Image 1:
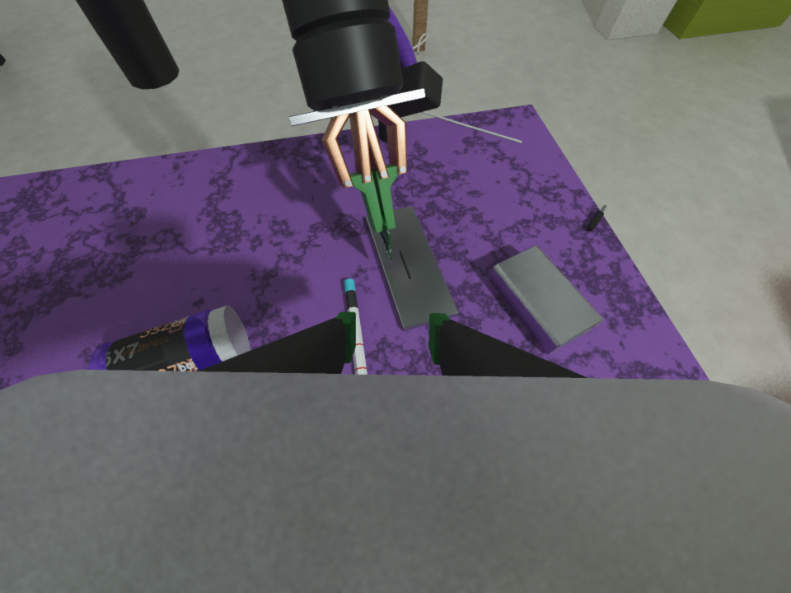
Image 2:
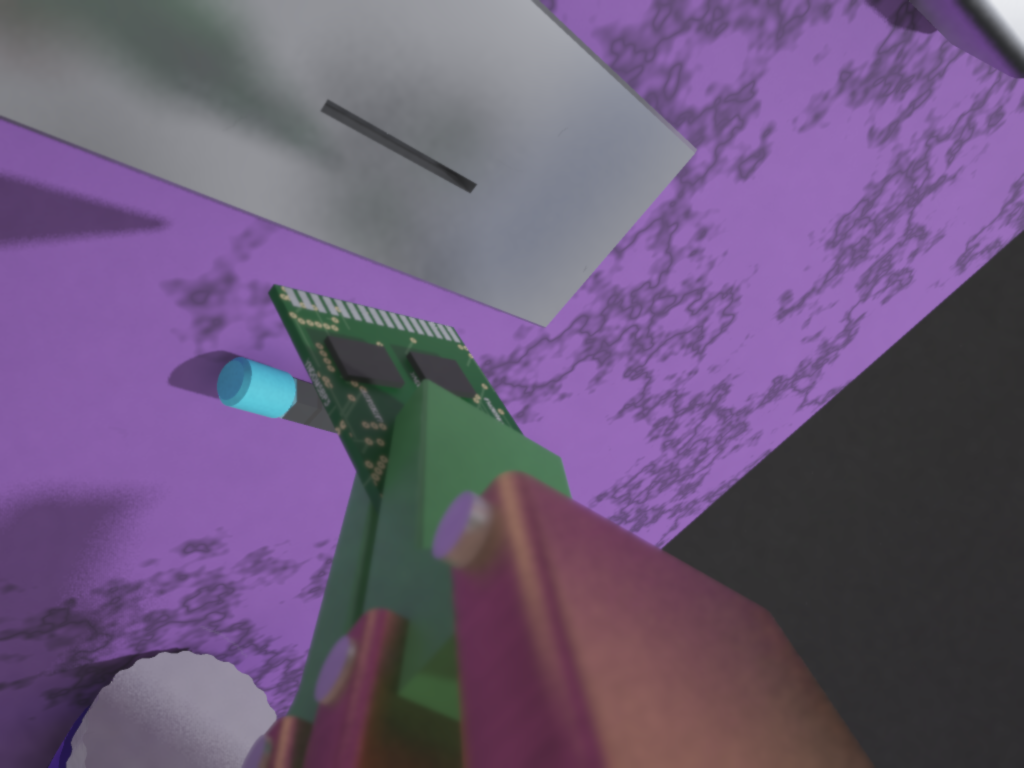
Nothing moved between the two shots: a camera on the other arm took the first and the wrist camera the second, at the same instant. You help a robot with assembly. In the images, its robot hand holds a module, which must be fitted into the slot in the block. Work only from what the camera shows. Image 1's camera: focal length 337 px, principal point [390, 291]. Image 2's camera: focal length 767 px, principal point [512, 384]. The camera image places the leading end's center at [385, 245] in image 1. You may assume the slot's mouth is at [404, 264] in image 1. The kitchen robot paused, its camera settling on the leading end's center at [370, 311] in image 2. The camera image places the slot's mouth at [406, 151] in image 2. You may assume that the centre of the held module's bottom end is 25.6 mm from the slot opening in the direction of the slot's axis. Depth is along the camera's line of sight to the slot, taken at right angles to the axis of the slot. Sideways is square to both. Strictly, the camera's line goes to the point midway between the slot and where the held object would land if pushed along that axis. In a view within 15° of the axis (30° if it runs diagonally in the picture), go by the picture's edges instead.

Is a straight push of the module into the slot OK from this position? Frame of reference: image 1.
No. Tilt the module's back end 3 degrees to the far side, pivoting on its leading end. Roll it 3 degrees clockwise, as seen from its back end. Shift the module 18 mm right and 4 mm to the near side. Then slide it straight in.
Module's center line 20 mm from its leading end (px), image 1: [383, 233]
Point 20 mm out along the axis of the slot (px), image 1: [405, 252]
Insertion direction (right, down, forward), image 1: [0.01, 0.48, 0.88]
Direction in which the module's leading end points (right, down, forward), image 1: [0.05, 0.43, 0.90]
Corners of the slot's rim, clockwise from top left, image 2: [327, 99], [477, 184], [470, 193], [320, 111]
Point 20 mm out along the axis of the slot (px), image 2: [462, 220]
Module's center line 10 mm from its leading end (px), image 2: [399, 359]
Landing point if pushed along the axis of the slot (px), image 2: [309, 211]
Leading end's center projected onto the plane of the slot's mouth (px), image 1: [386, 261]

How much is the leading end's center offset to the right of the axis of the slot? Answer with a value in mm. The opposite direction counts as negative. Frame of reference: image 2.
-19

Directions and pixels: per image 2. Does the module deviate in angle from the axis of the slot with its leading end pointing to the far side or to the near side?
Near side

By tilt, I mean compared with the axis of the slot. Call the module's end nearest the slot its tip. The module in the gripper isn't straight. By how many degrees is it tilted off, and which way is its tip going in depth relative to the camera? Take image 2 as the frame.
3°, tip toward the camera
